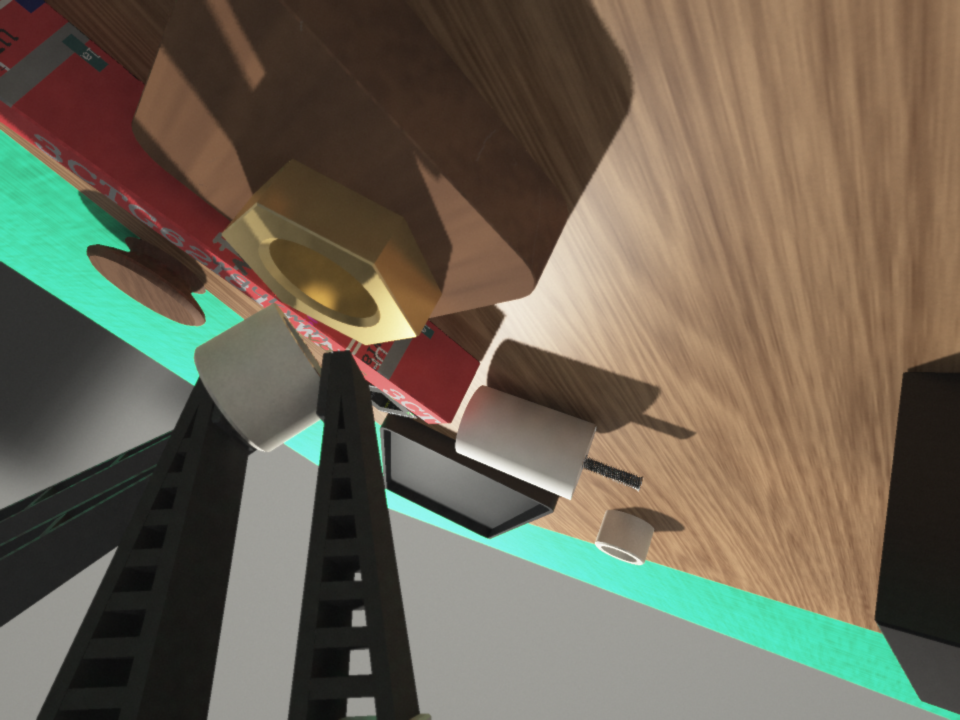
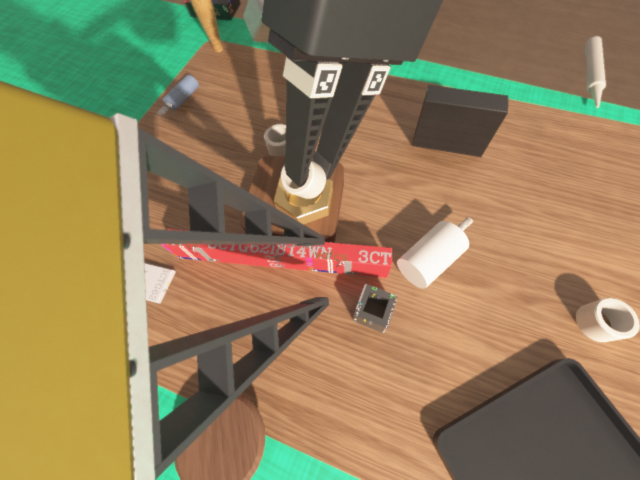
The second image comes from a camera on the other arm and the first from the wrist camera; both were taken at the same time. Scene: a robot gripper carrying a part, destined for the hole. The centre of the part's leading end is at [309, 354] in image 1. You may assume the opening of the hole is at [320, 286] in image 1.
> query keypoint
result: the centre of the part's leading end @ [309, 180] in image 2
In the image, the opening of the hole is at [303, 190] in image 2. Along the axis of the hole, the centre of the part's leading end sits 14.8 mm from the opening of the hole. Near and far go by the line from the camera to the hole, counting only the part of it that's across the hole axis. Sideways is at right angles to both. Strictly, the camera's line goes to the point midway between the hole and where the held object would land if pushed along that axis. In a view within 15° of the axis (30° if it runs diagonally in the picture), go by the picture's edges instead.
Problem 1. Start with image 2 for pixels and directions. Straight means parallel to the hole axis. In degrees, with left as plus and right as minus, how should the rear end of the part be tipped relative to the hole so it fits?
-26°

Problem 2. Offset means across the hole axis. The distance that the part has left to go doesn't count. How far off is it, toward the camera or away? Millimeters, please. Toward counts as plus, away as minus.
+2 mm

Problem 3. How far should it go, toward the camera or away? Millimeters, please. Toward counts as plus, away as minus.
-2 mm

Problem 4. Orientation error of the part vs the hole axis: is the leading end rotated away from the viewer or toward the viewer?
away

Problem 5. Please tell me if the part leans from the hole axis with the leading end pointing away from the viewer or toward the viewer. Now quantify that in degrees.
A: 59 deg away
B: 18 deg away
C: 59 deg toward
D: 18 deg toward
B

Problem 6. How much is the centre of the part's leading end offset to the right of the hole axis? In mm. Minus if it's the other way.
6

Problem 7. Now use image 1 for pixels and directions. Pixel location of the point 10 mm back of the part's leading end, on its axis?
[270, 378]

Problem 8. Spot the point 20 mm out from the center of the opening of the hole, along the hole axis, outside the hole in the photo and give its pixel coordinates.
[272, 356]

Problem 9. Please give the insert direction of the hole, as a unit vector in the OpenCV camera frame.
[0.41, -0.82, 0.40]

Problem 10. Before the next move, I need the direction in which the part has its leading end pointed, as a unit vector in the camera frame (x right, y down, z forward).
[0.82, -0.54, 0.19]

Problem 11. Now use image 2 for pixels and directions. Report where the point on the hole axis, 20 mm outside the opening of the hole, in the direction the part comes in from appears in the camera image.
[300, 175]

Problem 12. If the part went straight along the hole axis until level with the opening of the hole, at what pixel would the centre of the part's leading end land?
[311, 191]

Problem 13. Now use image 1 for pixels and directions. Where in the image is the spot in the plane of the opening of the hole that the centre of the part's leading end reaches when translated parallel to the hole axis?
[341, 304]
